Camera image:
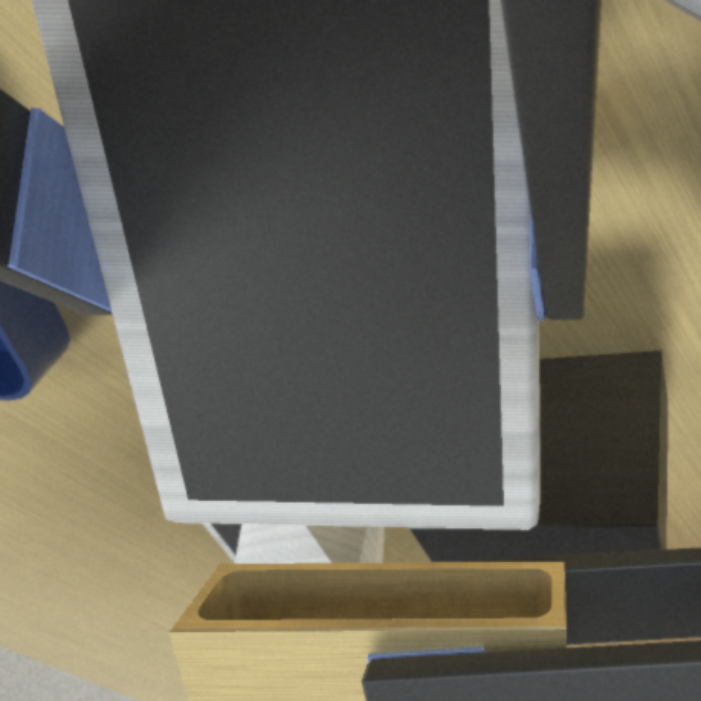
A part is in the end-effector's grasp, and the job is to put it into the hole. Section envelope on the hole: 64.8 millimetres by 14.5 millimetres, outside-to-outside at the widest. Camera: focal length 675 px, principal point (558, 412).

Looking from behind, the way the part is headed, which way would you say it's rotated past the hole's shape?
Clockwise.

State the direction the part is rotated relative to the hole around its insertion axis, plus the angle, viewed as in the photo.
clockwise, 2°

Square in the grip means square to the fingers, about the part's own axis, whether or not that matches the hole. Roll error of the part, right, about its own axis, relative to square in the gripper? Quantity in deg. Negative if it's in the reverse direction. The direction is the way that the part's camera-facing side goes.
0

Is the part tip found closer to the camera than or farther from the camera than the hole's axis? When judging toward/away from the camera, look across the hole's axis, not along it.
Closer

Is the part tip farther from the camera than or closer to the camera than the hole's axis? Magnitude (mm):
6.1 mm closer

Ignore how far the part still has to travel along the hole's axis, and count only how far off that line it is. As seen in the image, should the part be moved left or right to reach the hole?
Right

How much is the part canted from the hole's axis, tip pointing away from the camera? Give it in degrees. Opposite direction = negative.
-1

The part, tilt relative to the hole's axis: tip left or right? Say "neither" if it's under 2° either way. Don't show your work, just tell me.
neither

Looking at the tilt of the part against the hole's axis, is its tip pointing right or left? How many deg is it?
0°
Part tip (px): (358, 513)
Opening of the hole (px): (381, 592)
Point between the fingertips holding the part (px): (336, 252)
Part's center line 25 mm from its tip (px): (340, 372)
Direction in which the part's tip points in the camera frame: [-0.01, 0.92, 0.39]
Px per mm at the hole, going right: 5.5
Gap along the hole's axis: 21.8 mm
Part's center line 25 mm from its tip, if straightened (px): (339, 373)
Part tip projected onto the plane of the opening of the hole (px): (372, 616)
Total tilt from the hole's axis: 1°
